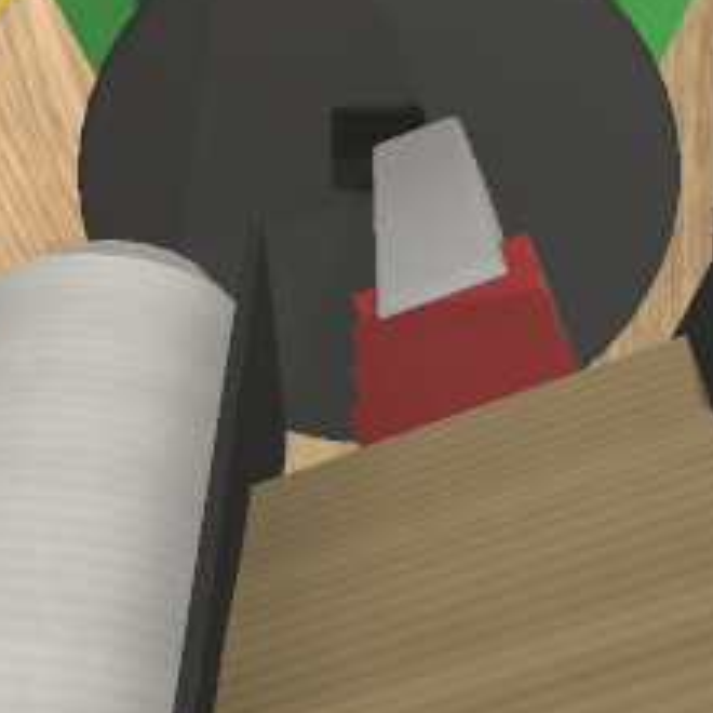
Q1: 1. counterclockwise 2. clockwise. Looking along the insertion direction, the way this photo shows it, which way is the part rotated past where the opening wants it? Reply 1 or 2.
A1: 1
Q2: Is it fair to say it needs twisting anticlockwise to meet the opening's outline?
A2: No
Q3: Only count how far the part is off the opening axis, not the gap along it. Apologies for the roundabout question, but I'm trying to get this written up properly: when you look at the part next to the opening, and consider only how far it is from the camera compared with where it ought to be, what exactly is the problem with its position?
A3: It's too far from the camera
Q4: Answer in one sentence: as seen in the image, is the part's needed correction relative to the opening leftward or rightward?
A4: Its needed correction is leftward.
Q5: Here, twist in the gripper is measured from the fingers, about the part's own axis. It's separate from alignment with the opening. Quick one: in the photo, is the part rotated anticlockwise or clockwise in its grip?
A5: It's rotated anticlockwise in its grip.
